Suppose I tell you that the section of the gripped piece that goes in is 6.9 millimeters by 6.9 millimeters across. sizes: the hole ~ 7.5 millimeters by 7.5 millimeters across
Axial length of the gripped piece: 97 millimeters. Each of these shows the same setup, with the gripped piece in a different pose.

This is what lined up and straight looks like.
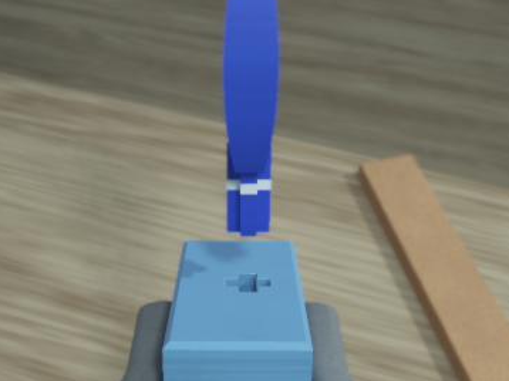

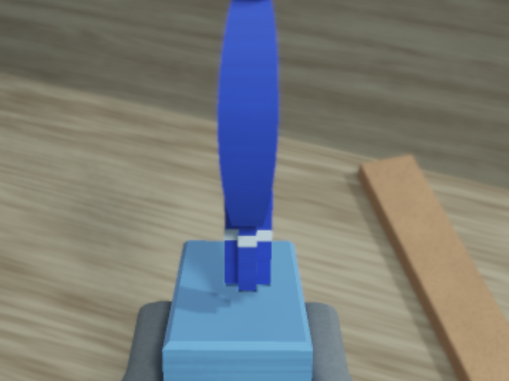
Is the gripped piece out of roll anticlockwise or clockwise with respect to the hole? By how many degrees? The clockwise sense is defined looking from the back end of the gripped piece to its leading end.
2° clockwise
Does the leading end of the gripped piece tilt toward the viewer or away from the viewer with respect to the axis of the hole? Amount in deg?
3° away
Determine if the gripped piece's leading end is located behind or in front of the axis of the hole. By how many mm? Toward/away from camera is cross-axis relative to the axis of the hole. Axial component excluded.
11.0 mm in front
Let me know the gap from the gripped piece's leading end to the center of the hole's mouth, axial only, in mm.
5.3
